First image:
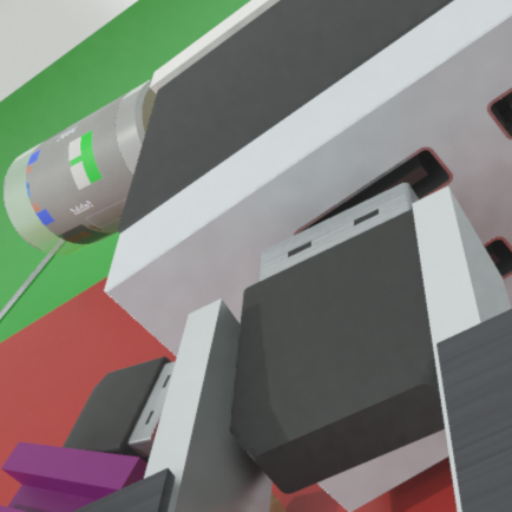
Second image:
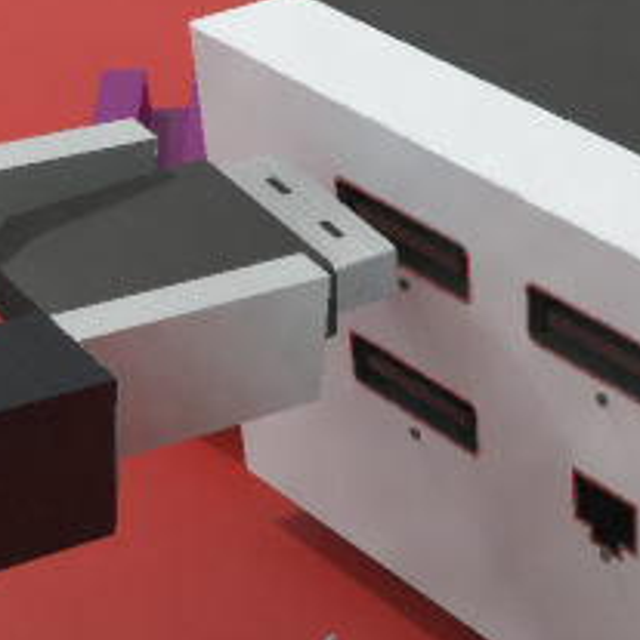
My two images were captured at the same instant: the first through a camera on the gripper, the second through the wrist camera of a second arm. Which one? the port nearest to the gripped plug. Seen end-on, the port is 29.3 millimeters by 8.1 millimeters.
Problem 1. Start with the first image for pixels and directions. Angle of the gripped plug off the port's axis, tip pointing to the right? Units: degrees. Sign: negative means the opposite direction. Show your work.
Tip at [343, 232]
30 mm back along its center line: [349, 355]
If it were straight, that would be at [355, 352]
The difference has a component of 6.5 px to the left
At about 6.98 px/mm, that's 6.5 / 6.98 = 0.9 mm
Its back end leans asin(0.9 / 30) = 2° that way, so its tip points to the right
Answer: +2

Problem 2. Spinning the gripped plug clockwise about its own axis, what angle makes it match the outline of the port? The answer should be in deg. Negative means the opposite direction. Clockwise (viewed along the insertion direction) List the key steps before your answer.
Across its tip, its midline runs from [271, 266] to [417, 196]
Matched to the port, that would run from [277, 273] to [412, 189]
So it's rolled about 7° clockwise
Answer: -7
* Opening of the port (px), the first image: [372, 207]
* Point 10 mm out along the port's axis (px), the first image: [377, 239]
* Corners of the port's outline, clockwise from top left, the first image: [294, 235], [426, 147], [452, 178], [321, 263]
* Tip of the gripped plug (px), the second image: [336, 221]
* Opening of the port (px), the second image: [401, 239]
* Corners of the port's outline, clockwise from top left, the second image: [336, 177], [466, 249], [469, 303], [341, 229]
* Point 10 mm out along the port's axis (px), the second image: [341, 261]
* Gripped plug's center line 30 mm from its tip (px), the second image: [139, 287]
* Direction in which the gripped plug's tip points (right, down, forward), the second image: [0.76, -0.38, 0.52]
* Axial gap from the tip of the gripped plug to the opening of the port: 7.1 mm
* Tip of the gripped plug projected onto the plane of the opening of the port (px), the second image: [379, 206]
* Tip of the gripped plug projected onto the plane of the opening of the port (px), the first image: [340, 209]
